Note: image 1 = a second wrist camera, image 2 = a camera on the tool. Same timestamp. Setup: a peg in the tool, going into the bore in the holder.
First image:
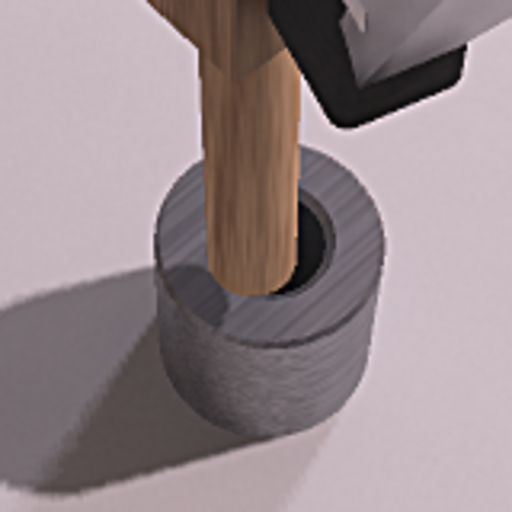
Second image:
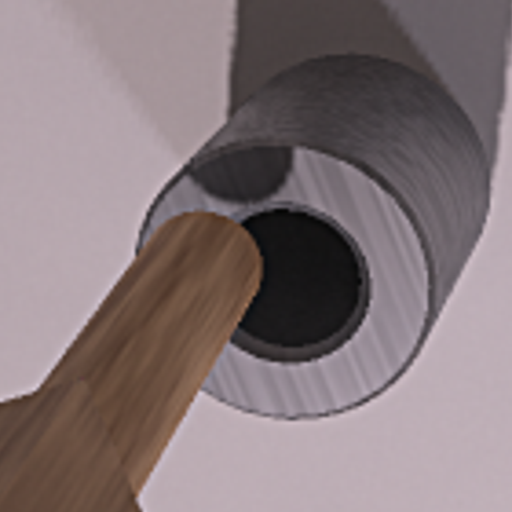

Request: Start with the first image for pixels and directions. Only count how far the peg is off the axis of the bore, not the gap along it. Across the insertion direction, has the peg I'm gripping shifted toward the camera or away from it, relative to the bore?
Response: It has shifted toward the camera.

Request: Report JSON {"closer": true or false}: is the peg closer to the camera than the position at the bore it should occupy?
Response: {"closer": true}

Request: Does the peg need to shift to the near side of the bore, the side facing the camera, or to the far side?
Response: far

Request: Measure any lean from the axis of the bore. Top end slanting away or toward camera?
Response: away

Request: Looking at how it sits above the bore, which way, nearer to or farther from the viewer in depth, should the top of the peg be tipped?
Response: Toward the viewer

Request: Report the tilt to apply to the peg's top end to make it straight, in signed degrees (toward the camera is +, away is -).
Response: +3°

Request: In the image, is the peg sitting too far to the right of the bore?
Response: No

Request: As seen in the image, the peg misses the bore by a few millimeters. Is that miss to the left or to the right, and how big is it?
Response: To the left, 1.2 mm

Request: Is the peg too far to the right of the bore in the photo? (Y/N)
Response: N
